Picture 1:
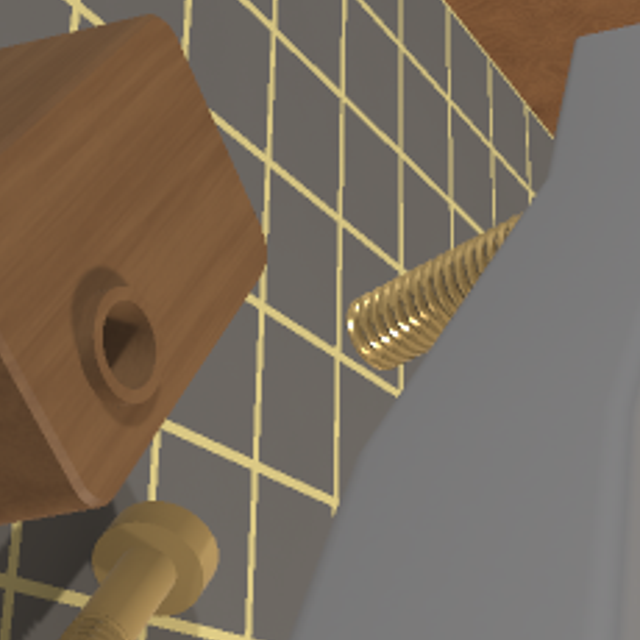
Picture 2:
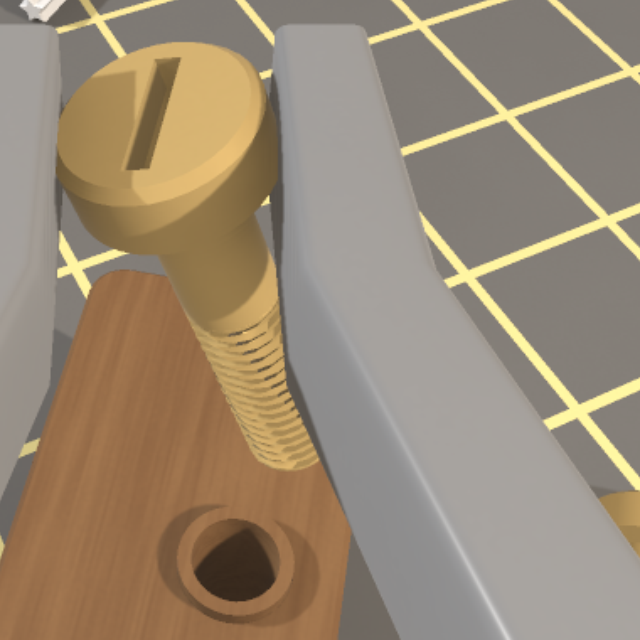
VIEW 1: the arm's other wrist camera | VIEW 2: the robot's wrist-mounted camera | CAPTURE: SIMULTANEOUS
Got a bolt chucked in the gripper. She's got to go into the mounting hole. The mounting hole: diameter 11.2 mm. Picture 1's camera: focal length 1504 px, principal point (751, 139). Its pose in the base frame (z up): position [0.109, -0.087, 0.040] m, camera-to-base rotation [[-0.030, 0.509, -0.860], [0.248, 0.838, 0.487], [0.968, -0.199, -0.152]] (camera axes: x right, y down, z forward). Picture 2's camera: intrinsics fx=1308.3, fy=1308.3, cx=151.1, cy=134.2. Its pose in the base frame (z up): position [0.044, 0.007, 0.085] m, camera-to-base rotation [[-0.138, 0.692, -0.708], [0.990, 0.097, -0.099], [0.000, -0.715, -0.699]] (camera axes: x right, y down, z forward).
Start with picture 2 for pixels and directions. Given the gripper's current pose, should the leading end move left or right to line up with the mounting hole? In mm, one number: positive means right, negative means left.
-4.9
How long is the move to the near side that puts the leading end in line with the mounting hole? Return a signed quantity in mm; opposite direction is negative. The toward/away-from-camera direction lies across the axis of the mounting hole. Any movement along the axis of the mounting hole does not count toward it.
-0.5
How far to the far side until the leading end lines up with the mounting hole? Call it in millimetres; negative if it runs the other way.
0.5
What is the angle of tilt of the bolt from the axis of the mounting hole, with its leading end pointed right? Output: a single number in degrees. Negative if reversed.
18
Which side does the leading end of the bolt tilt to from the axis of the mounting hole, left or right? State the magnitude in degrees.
right, 18°
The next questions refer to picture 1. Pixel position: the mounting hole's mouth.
(130, 344)
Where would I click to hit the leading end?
(372, 334)
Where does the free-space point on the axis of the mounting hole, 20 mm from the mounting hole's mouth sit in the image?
(278, 315)
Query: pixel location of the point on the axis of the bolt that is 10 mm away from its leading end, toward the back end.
(436, 302)
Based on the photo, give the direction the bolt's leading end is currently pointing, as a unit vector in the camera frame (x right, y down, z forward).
[-0.84, 0.43, 0.32]
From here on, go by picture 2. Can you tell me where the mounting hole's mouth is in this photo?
(235, 559)
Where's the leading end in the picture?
(293, 432)
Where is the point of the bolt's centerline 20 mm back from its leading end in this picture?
(245, 323)
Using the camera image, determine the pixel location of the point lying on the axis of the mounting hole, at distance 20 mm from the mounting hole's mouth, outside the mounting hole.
(243, 474)
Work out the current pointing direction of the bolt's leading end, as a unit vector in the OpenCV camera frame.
[0.31, 0.69, 0.66]
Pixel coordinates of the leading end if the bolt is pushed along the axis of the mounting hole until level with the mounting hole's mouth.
(274, 569)
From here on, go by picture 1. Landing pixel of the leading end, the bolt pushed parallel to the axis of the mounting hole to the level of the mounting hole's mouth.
(145, 378)
